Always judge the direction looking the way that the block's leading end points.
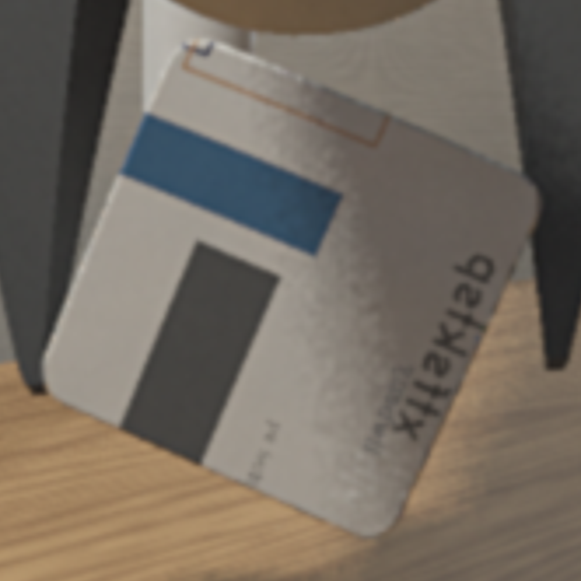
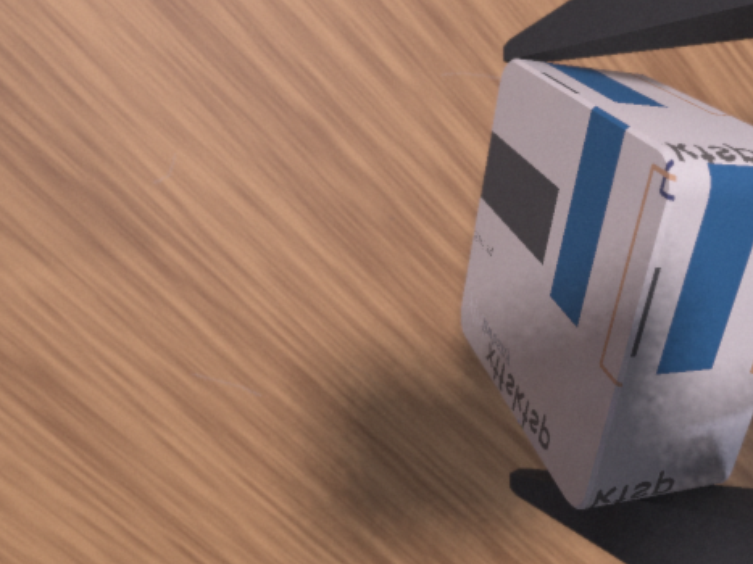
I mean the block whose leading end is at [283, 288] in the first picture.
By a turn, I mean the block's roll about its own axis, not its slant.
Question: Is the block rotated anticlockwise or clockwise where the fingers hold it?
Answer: Anticlockwise
